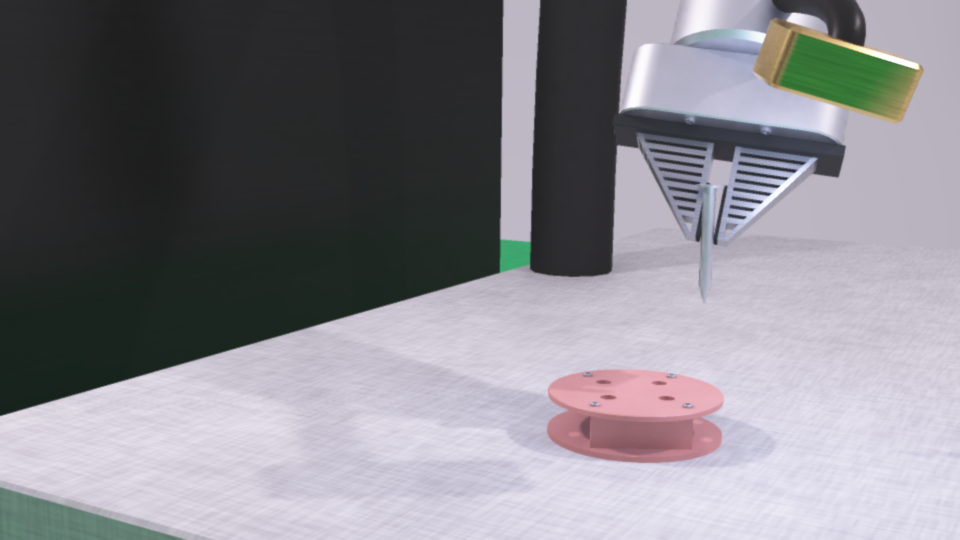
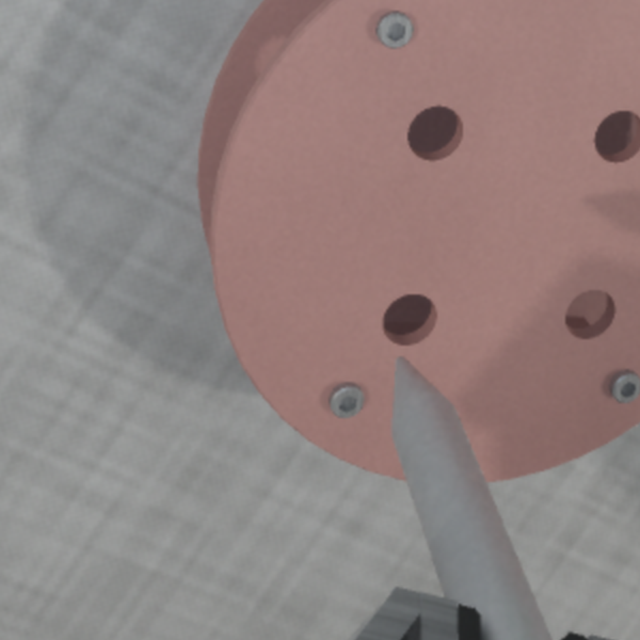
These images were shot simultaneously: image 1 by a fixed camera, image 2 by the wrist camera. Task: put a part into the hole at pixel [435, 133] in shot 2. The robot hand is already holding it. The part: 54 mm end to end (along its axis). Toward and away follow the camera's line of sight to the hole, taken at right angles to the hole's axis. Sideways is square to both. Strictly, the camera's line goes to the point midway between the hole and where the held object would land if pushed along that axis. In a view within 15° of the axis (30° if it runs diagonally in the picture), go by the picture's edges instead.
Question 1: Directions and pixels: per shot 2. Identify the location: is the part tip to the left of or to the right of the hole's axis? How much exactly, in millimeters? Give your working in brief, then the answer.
Tip at (400, 360), hole at (435, 133)
Gap along the axis ≈ 43.6 mm
Pushed straight in, it lands at (312, 160)
Its miss has a component of 119.6 px to the left
Scale that way ≈ 7.86 px/mm
Offset = 119.6 / 7.86 = 15.2 mm
Answer: left, 15.2 mm

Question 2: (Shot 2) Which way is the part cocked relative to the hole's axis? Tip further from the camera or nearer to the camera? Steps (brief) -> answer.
Tip at (400, 360)
20 mm back along its center line: (463, 529)
If it were straight, that would be at (469, 517)
The difference has a component of 6.8 px further from the camera
At about 10.85 px/mm, that's 6.8 / 10.85 = 0.6 mm
Its back end leans asin(0.6 / 20) = 2° that way, so its tip points nearer to the camera
Answer: nearer

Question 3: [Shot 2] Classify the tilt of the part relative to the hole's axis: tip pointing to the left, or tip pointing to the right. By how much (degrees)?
right, 2°
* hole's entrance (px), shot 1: (666, 398)
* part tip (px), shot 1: (704, 303)
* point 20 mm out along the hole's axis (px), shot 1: (668, 355)
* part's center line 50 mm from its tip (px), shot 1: (709, 193)
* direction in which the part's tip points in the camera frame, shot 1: [-0.03, 0.99, 0.11]
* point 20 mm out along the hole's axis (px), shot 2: (485, 203)
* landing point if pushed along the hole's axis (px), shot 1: (700, 396)

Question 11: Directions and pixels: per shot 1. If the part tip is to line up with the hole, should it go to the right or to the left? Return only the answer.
left

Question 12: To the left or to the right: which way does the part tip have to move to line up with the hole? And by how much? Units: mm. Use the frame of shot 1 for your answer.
left, 15.0 mm
